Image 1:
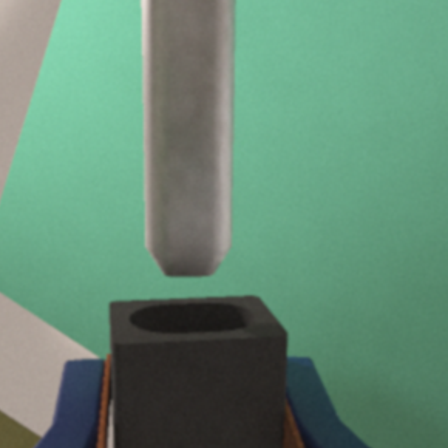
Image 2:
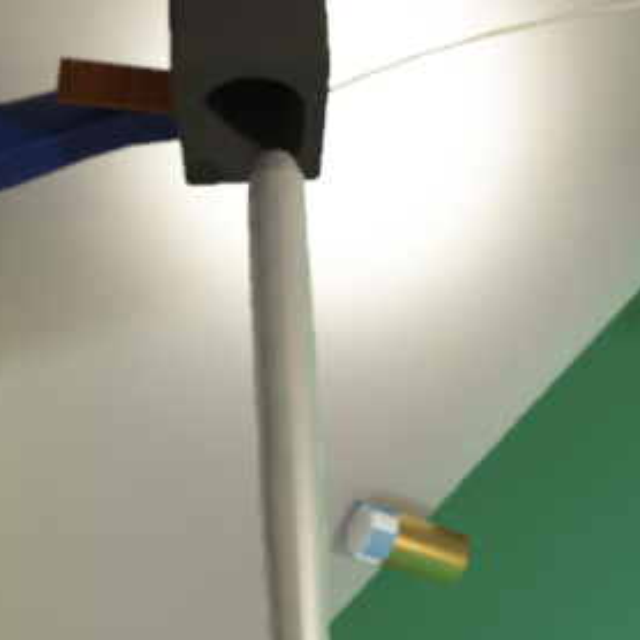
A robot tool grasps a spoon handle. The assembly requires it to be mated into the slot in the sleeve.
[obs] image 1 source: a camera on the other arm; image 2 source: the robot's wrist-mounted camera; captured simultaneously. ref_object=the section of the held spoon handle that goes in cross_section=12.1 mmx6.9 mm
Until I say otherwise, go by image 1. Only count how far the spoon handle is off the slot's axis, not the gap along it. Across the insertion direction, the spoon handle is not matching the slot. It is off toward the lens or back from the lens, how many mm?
Back from the lens, 2.3 mm.
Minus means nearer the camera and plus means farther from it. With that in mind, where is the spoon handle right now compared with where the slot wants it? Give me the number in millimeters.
+2.3 mm
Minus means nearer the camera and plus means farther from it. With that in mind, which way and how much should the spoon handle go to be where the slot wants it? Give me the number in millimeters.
-2.3 mm
